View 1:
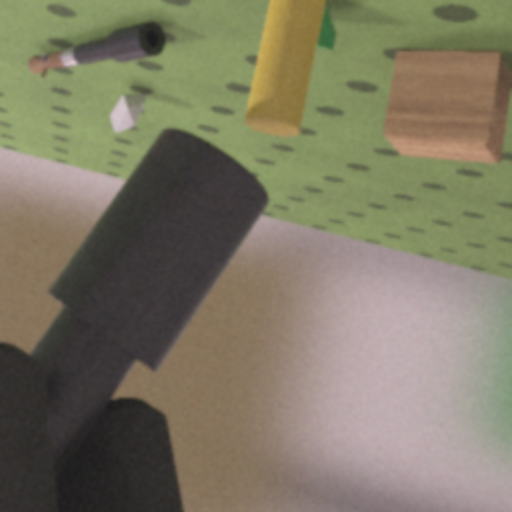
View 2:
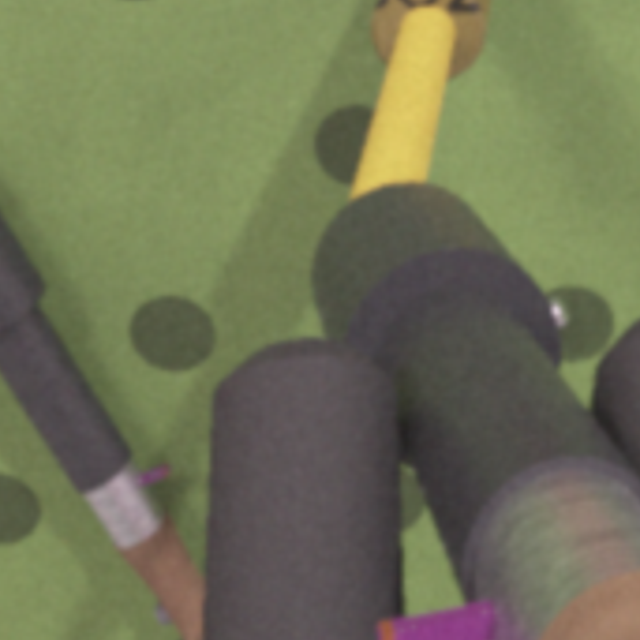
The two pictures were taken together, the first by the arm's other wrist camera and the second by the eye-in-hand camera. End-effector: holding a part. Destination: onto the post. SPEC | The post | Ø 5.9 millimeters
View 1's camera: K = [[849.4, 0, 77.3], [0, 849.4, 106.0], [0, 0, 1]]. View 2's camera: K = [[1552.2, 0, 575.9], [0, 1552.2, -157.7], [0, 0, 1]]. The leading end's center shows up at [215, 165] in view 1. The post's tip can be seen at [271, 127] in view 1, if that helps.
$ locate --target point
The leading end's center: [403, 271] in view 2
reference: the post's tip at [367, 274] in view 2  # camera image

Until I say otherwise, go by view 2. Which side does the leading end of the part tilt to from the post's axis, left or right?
left

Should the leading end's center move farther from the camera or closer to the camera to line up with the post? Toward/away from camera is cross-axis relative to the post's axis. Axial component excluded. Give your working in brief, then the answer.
View 2: leading end at [403, 271], post at [367, 274]
View 1: leading end at [215, 165], post at [271, 127]
Let g be the gap along the axis, d the offset away from view 2's camera, and s the offset to the right in view 2
s ≈ 2.6 mm
In view 2 it looks -0.8 mm out along the axis: 0.52 g + 0.85 d - 0.02 s = -0.8
In view 1 it looks 5.1 mm out along the axis: 0.96 g - 0.09 d - 0.25 s = 5.1
Solving: g = 5.6 mm, d = -4.3 mm
Answer: farther

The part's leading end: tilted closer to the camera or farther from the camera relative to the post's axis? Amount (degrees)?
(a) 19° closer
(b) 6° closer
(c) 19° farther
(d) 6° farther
c

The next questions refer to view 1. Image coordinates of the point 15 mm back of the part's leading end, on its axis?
[135, 281]

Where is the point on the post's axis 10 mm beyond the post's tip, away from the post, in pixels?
[253, 216]

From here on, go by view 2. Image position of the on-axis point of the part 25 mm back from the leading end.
[464, 380]

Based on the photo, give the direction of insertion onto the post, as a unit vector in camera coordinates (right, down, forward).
[0.00, -0.26, 0.97]

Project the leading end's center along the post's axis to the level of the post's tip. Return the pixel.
[411, 233]

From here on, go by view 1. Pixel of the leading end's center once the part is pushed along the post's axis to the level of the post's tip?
[226, 115]

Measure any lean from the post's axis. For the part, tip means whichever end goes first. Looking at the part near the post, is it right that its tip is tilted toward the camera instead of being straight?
No

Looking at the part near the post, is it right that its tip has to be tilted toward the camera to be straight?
Yes

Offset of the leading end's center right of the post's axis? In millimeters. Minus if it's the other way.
-4.9

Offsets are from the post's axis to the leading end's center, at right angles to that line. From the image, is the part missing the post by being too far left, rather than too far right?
Yes

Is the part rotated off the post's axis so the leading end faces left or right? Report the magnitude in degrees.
21° right
